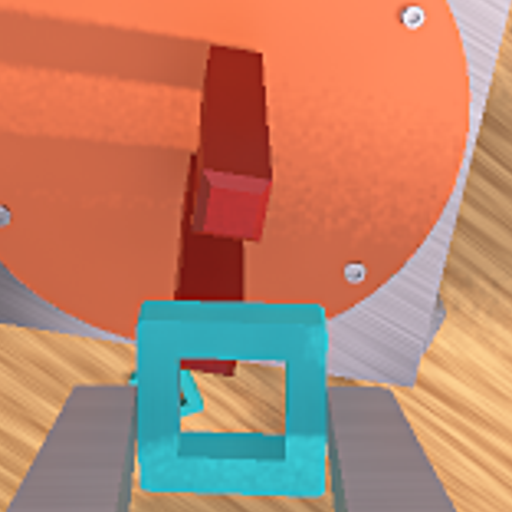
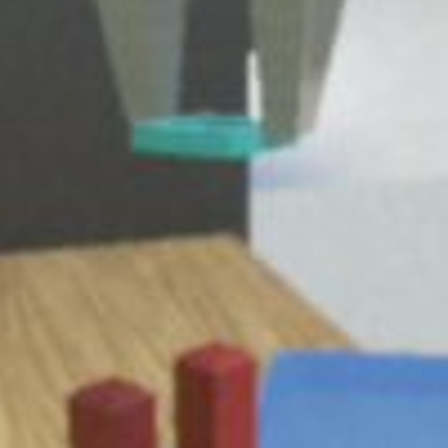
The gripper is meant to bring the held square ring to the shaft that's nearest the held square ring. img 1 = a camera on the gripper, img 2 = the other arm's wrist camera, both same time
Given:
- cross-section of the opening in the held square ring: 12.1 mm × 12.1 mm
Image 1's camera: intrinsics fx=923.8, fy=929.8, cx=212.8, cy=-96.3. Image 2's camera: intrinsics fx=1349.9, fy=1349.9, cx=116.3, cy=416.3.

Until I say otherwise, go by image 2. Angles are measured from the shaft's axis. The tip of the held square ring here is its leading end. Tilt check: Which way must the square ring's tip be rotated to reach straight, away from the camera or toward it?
The tip must be rotated 4.8° away from the camera.
